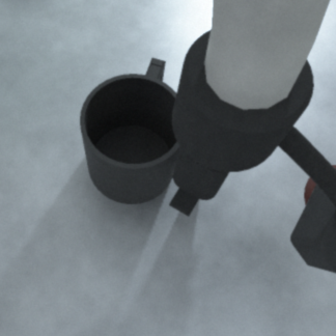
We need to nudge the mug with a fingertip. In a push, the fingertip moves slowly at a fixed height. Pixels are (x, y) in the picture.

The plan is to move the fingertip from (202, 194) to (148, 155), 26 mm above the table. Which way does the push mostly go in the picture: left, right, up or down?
left

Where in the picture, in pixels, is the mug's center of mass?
(134, 140)

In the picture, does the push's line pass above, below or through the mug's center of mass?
Through it

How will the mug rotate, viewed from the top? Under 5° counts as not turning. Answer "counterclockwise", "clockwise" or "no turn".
no turn
